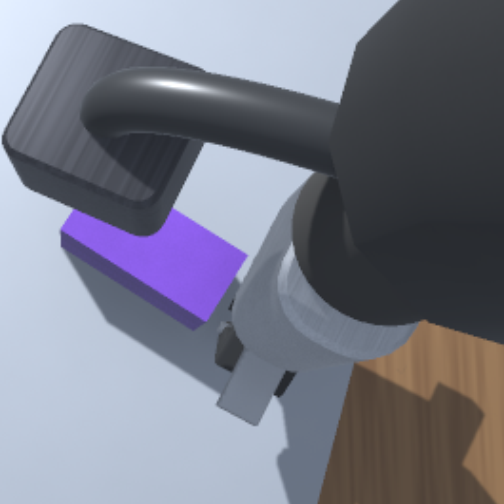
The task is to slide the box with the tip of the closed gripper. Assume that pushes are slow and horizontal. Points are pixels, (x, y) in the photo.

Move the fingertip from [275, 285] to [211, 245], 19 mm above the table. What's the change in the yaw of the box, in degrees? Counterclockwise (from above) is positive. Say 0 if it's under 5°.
11
